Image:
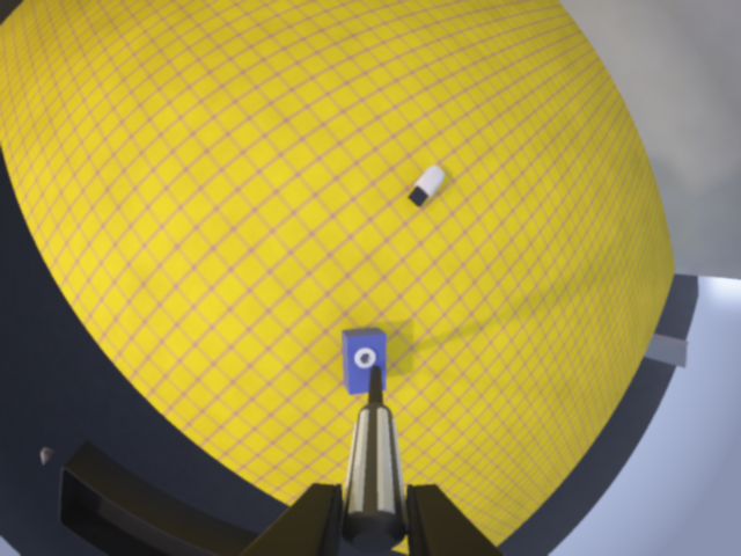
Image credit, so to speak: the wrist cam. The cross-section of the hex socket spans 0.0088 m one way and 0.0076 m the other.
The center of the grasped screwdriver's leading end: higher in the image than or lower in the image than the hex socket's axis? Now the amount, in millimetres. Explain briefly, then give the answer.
Tip at (375, 369), hex socket at (365, 358)
Gap along the axis ≈ 2.5 mm
Pushed straight in, it lands at (374, 368)
Its miss has a component of 11.2 px down in the image
Scale that way ≈ 1.29 px/mm
Offset = 11.2 / 1.29 = 8.7 mm
Answer: 8.7 mm lower

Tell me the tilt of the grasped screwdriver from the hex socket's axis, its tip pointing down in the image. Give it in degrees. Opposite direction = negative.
5

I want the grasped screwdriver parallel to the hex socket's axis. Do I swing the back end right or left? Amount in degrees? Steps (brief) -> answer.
Tip at (375, 369)
50 mm back along its center line: (375, 397)
If it were straight, that would be at (402, 402)
The difference has a component of 26.0 px left
At about 1.72 px/mm, that's 26.0 / 1.72 = 15.1 mm
Its back end leans asin(15.1 / 50) = 18° that way, so its tip points right
Answer: 18° right
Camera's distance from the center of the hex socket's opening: 20.9 cm
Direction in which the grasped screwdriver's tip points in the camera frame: [0.02, 0.00, 1.00]
